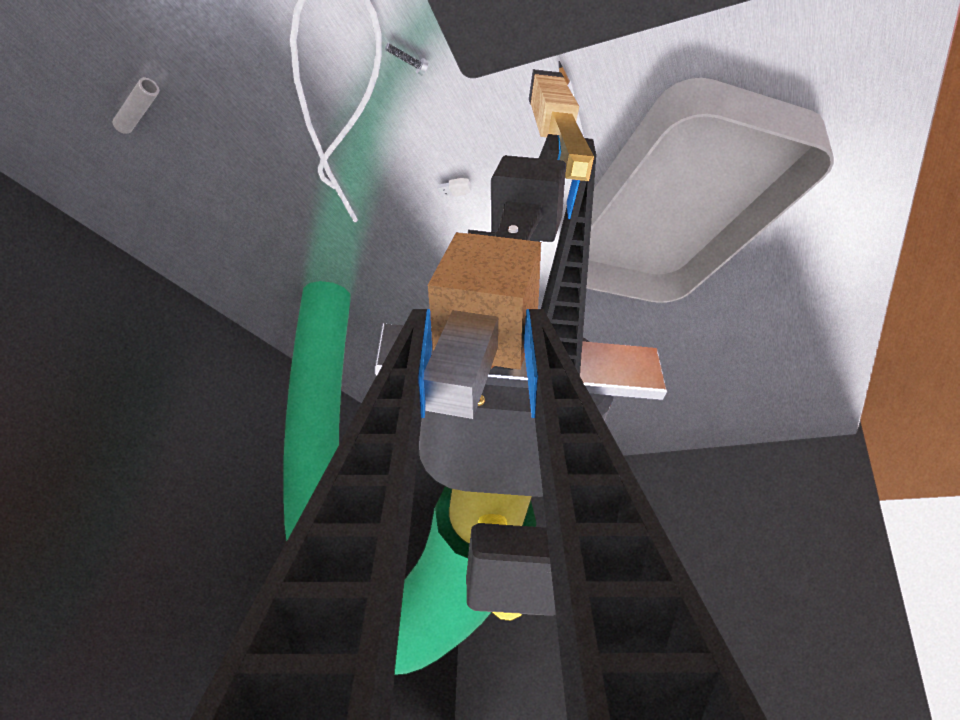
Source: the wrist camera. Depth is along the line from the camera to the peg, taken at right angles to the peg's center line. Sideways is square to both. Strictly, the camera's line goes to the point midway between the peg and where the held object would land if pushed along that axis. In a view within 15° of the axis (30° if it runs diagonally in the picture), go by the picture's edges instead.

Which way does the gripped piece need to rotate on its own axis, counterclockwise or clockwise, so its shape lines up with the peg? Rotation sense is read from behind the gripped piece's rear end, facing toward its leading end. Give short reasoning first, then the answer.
Across its leading end, its midline runs from (501, 184) to (564, 190)
Matched to the peg, that would run from (501, 181) to (563, 194)
So it's rolled about 6° counterclockwise
Final answer: Clockwise

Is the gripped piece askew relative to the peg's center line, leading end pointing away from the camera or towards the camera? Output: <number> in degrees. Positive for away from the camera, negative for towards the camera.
-2

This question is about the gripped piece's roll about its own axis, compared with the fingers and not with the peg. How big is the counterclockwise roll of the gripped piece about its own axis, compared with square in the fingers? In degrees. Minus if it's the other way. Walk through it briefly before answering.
Across its leading end, its midline runs from (501, 184) to (564, 190)
Square in the fingers, that would run from (501, 184) to (564, 191)
So it's rolled about 1° counterclockwise
Final answer: 1

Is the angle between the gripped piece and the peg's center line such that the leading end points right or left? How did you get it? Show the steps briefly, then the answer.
Leading end at (532, 187)
50 mm back along its center line: (488, 296)
If it were straight, that would be at (550, 271)
The difference has a component of 67.8 px left
At about 4.83 px/mm, that's 67.8 / 4.83 = 14.0 mm
Its rear end leans asin(14.0 / 50) = 16° that way, so its leading end points right
Final answer: Right

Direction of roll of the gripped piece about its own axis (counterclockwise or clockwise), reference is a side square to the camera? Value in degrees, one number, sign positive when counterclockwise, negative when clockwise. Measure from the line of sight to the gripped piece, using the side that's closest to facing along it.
18
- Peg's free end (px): (579, 169)
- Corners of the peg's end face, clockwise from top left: (573, 161), (588, 162), (585, 177), (571, 175)
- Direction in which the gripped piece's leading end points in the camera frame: [0.24, -0.65, 0.72]
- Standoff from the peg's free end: 4.1 mm
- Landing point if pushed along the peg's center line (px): (531, 182)
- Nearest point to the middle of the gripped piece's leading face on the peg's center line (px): (581, 174)
